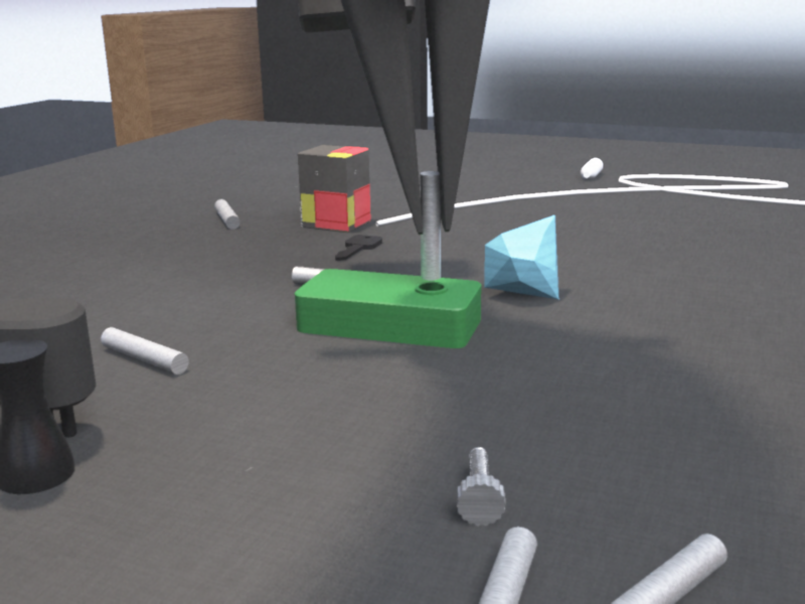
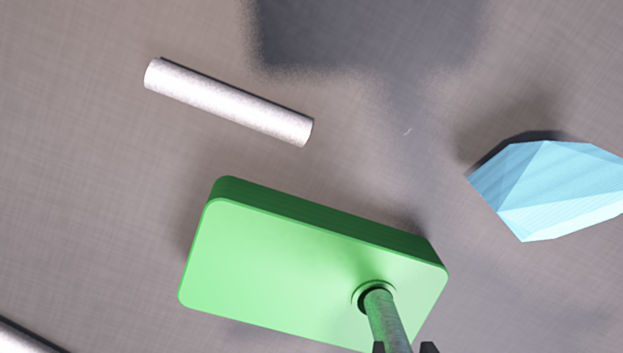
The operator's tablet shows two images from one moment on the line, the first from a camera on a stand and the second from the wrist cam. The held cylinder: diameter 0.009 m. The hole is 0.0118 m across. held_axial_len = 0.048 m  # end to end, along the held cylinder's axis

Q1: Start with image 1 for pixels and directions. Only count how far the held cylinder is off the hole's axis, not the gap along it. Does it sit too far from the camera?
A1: Yes.
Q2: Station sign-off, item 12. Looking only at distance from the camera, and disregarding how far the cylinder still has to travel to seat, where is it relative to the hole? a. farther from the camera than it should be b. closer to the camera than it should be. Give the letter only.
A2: a
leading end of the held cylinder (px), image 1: (430, 277)
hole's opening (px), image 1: (431, 286)
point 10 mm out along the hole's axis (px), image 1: (431, 265)
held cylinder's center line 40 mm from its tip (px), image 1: (430, 191)
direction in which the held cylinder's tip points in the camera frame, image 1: [0.01, 0.94, 0.34]
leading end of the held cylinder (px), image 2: (378, 301)
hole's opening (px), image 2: (375, 301)
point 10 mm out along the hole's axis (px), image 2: (381, 323)
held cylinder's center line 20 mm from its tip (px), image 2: (394, 349)
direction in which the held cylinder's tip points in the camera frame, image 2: [-0.06, -0.37, 0.93]
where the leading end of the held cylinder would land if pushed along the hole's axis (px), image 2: (375, 294)
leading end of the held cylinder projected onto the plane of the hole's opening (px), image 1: (430, 284)
